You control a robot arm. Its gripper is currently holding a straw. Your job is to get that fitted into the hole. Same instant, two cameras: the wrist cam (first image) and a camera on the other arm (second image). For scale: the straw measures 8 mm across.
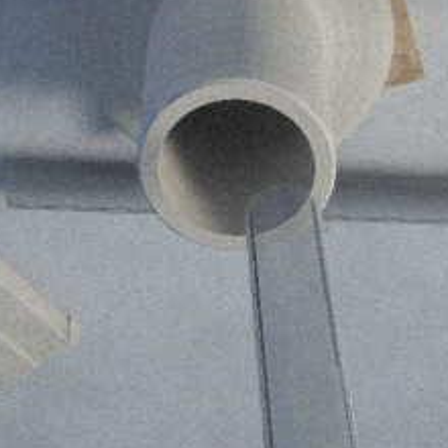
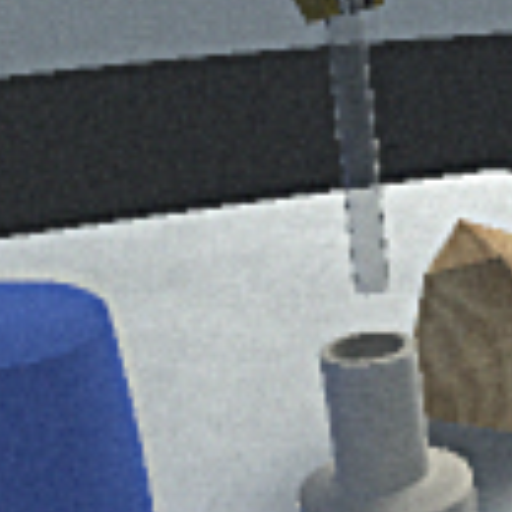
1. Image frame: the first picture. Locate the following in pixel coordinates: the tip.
[283, 216]

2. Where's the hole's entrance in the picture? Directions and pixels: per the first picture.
[237, 169]

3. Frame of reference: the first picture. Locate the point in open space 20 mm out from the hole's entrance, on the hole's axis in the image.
[238, 267]

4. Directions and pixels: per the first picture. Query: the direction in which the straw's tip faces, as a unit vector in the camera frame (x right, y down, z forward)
[-0.17, -0.59, 0.79]

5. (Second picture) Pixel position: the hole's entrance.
[367, 346]

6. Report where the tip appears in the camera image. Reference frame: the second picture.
[372, 289]

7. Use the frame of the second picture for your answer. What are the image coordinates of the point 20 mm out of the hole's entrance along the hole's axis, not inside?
[355, 261]

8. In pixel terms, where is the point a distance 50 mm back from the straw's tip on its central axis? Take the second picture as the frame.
[349, 65]

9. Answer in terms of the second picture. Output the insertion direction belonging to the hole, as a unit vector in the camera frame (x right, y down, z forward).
[0.14, 0.95, 0.29]

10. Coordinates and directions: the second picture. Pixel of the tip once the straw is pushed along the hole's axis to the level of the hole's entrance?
[378, 338]

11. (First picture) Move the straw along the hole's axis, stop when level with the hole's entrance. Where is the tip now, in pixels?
[279, 160]

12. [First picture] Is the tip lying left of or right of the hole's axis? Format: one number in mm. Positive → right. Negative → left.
4.7

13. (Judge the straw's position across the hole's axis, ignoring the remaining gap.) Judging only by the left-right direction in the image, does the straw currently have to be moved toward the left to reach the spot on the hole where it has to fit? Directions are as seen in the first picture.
Yes

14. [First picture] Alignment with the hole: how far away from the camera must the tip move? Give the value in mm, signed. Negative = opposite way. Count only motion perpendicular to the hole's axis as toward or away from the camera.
1.0

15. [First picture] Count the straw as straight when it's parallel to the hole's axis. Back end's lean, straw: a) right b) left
a

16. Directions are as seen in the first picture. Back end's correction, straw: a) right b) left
b
